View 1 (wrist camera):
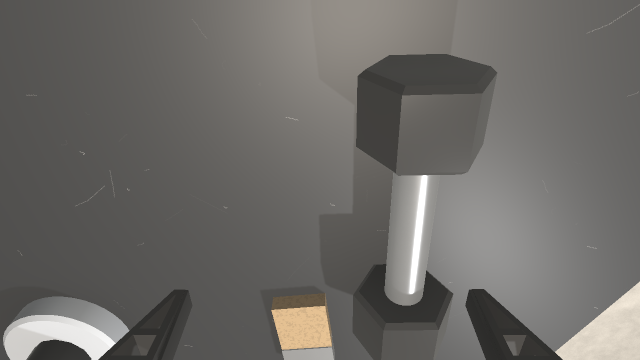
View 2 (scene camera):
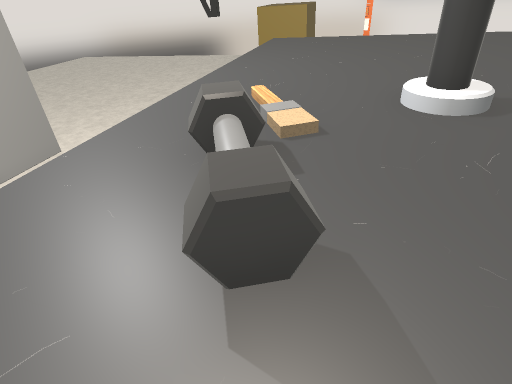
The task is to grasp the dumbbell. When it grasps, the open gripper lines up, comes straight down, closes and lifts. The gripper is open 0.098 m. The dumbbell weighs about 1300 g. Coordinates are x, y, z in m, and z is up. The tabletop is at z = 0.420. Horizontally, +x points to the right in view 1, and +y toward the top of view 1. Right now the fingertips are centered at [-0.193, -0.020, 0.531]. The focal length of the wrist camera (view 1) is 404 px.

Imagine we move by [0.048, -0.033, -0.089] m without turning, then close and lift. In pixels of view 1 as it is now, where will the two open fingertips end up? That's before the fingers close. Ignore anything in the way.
[325, 222] and [493, 221]

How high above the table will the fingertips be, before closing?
0.023 m

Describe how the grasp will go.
It's held firmly, and lifts cleanly.

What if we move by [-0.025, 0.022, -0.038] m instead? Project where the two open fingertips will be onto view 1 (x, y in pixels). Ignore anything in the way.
[148, 188] and [387, 186]

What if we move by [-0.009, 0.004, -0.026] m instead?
[184, 241] and [425, 239]

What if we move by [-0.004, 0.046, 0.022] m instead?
[119, 233] and [513, 232]

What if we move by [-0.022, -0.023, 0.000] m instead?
[142, 338] and [397, 338]

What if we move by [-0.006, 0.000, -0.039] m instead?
[201, 230] and [425, 229]

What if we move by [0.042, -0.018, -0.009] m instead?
[309, 312] and [558, 311]

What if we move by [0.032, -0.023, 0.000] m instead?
[282, 340] and [538, 340]

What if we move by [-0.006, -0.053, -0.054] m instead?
[224, 291] and [407, 290]
